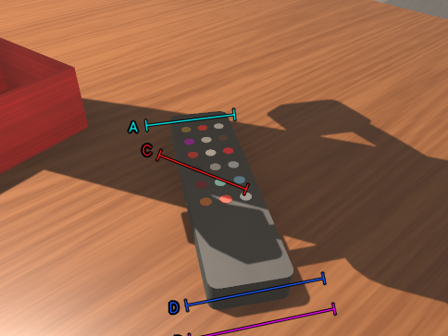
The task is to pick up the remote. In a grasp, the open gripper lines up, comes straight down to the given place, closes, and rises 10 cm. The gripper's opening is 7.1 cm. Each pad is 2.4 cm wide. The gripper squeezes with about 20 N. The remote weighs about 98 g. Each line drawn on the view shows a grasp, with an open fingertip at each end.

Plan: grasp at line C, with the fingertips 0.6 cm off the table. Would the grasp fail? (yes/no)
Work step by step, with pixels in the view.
Open fingertips: (159, 155) and (246, 189)
Way in: a finger hits the remote at (238, 186).
Answer: yes
